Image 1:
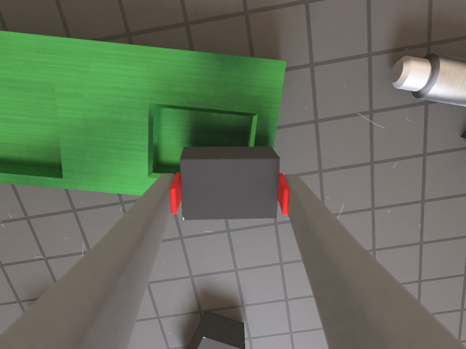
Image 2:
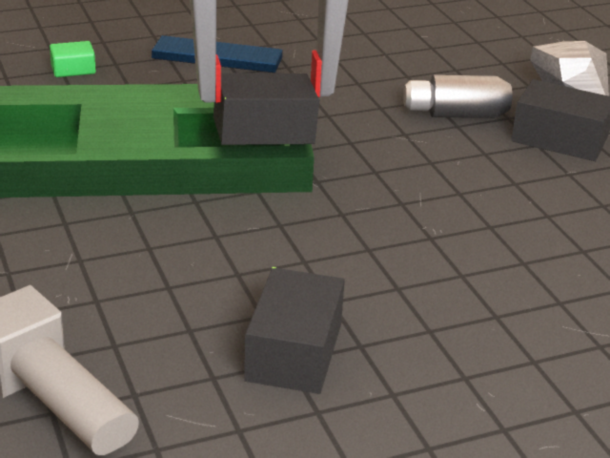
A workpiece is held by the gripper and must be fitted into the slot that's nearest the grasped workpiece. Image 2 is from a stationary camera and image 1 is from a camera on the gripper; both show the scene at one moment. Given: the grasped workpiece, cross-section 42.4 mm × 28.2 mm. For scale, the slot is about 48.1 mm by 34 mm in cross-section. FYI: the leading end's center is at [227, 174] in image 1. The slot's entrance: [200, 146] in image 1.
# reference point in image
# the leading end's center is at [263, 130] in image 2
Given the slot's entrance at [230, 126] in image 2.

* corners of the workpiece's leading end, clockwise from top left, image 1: [183, 146], [271, 146], [268, 199], [185, 200]
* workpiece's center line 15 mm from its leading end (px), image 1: [229, 184]
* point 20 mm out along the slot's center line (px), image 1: [197, 158]
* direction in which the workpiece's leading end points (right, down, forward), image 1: [-0.06, -0.31, 0.95]
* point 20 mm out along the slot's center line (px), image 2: [230, 87]
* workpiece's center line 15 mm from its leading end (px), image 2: [265, 100]
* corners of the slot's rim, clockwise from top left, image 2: [177, 109], [278, 108], [285, 143], [178, 145]
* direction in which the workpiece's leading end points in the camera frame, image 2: [-0.09, 0.86, 0.51]
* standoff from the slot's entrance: 0.40 cm
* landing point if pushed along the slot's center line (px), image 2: [263, 138]
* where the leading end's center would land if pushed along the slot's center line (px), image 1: [227, 171]

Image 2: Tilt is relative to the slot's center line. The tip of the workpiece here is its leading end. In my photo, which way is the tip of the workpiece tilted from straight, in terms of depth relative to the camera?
Toward the camera

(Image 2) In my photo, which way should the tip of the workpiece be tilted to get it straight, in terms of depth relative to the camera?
Away from the camera

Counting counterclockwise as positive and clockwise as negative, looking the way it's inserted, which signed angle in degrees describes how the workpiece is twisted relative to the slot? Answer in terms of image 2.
5.1°

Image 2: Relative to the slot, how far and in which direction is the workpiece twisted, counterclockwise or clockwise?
It's twisted 5.1° counterclockwise.

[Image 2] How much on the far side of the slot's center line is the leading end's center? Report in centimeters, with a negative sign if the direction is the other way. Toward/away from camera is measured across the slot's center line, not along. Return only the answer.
-1.06

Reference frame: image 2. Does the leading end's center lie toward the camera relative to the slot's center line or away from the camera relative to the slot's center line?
toward

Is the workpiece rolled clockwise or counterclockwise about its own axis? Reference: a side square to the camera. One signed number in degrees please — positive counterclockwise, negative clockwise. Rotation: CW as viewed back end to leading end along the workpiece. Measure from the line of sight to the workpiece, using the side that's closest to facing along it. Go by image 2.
11.7

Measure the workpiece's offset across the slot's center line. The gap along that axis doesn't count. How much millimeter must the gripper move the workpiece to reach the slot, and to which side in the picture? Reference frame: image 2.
15.3 mm to the left

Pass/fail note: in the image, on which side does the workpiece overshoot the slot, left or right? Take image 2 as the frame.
Right

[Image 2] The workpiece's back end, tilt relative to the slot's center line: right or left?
right

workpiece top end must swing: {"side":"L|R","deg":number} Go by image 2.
{"side":"L","deg":2.8}
